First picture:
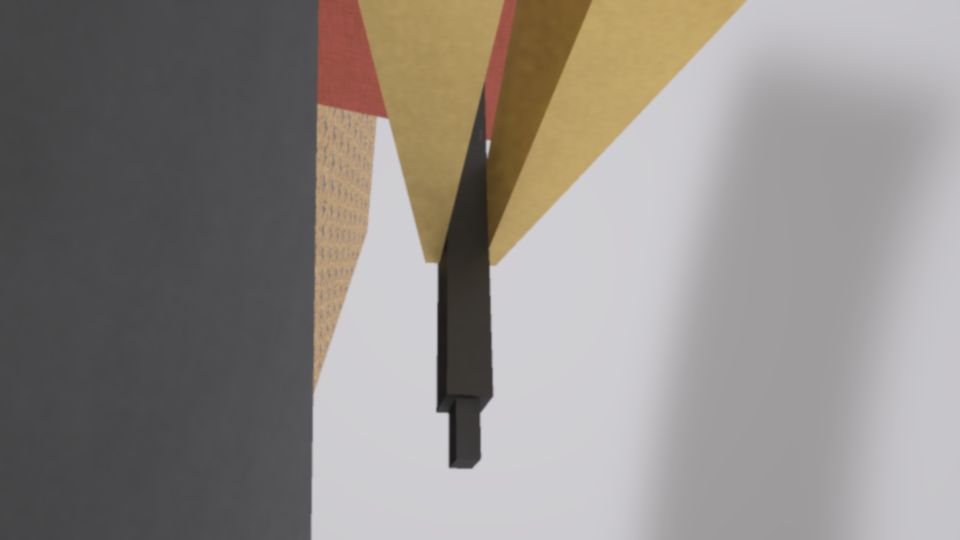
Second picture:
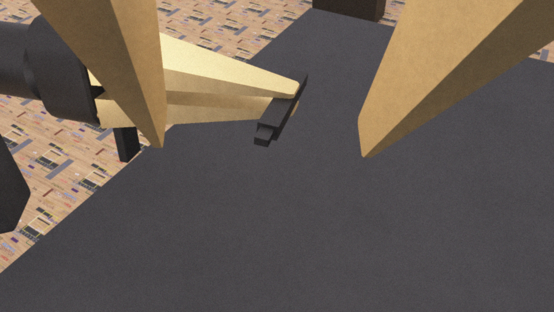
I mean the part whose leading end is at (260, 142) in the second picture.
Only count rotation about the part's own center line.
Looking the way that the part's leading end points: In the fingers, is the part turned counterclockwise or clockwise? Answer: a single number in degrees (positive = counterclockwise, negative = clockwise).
5.3
